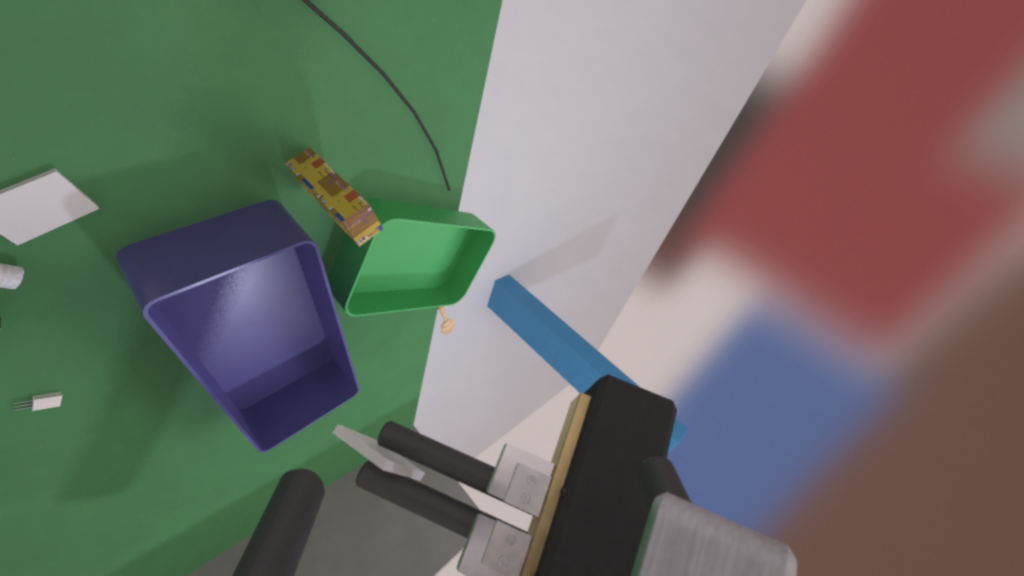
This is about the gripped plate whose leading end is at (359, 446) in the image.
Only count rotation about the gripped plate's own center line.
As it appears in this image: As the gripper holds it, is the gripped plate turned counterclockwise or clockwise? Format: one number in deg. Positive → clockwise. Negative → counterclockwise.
9
